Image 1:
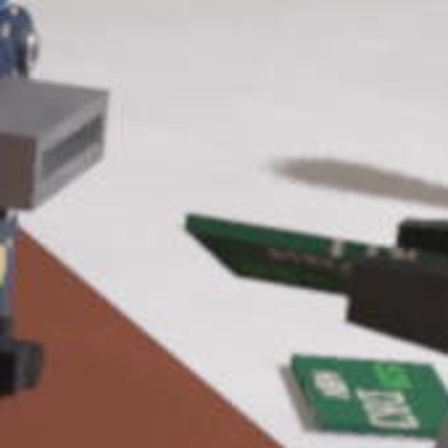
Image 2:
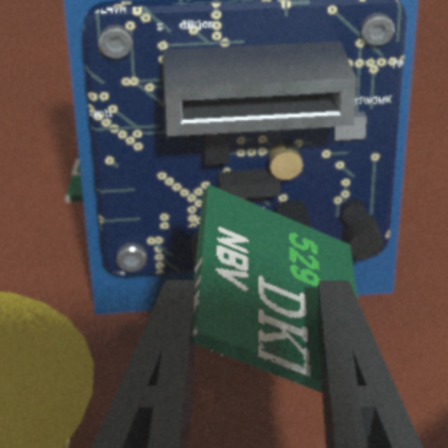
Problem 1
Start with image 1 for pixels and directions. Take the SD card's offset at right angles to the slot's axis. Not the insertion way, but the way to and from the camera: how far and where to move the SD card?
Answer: 2.7 mm closer to the camera
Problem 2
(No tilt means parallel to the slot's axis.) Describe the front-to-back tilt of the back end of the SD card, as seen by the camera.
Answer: Leaning toward the camera
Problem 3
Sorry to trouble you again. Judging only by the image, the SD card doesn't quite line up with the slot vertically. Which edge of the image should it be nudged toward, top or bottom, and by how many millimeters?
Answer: Top, 8.9 mm
